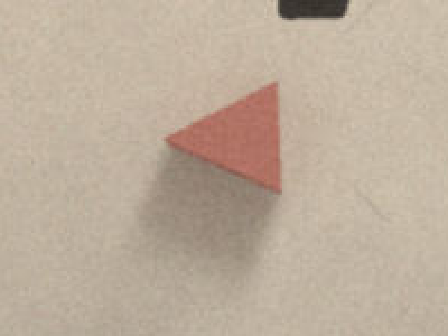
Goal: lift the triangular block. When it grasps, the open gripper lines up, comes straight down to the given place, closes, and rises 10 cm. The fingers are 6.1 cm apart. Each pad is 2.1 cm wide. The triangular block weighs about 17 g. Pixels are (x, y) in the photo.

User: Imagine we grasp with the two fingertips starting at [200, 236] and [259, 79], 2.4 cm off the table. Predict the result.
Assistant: A finger catches its edge, and pushes it aside.
